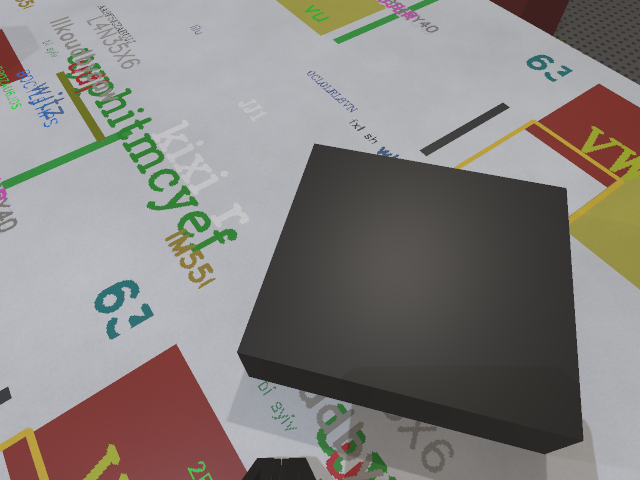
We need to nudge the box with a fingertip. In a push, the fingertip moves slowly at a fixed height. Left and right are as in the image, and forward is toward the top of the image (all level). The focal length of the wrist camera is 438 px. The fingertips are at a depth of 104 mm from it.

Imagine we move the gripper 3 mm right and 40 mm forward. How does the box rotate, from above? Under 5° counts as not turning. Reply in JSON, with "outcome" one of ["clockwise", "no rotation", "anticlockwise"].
{"outcome": "clockwise"}

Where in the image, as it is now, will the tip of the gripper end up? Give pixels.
(299, 310)

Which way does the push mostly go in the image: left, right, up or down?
up

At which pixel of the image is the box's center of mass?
(414, 278)

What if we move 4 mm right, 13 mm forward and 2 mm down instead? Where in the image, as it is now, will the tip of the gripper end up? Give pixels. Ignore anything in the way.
(301, 408)

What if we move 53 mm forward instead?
(290, 270)
